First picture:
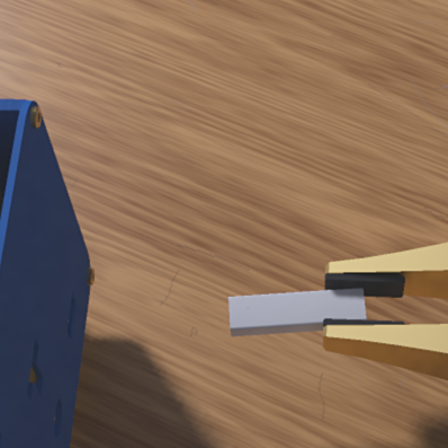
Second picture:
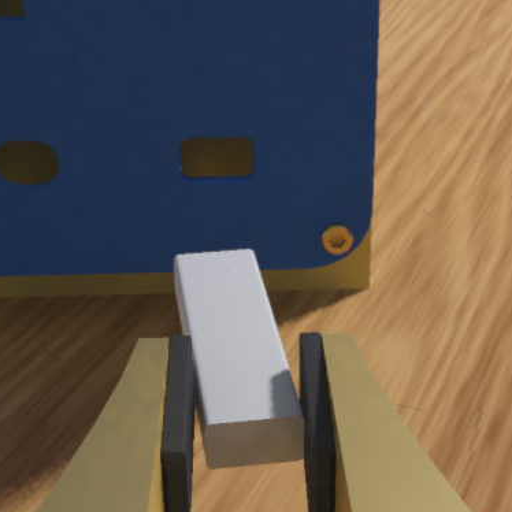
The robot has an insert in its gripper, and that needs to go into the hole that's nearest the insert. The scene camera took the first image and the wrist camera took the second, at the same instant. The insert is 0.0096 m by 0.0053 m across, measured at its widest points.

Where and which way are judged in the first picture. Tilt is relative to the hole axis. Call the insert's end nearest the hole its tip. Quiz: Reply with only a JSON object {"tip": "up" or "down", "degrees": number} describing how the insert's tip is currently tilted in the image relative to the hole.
{"tip": "down", "degrees": 6}
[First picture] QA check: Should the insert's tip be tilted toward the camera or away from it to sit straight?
The tip should be tilted 3° away from the camera.
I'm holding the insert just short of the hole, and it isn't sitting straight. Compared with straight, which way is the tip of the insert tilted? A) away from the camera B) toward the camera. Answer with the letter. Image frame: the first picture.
B
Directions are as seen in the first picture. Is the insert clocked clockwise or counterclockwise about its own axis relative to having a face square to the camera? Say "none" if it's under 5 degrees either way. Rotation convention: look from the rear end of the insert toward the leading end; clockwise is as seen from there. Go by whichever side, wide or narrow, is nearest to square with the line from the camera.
Clockwise
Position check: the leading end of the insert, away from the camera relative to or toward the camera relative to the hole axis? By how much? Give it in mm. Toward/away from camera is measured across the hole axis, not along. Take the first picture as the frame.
Toward, 2.7 mm
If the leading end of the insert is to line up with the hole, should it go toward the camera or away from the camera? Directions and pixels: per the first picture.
Away
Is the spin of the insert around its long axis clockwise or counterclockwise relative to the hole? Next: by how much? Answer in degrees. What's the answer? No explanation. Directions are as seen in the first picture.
0 degrees
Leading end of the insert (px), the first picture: x=229, y=316
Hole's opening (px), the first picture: x=72, y=316
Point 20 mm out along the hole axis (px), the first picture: x=146, y=318
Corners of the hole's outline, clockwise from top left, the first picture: x=72, y=292, x=76, y=302, x=71, y=340, x=67, y=329
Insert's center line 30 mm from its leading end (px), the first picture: x=344, y=309
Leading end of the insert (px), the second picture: x=214, y=271
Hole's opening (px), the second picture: x=216, y=160
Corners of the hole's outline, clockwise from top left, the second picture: x=179, y=140, x=252, y=138, x=253, y=179, x=181, y=181
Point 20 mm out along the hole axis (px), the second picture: x=215, y=216
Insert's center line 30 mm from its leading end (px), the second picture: x=248, y=412
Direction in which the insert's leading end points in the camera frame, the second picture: [-0.14, -0.51, 0.85]
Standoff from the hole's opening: 42.2 mm
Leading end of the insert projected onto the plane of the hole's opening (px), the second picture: x=217, y=141
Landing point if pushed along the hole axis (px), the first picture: x=70, y=310
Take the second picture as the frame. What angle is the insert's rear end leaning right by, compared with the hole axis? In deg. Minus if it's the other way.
7
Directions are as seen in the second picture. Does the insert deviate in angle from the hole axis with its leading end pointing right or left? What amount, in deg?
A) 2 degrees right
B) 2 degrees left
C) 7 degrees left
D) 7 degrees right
C
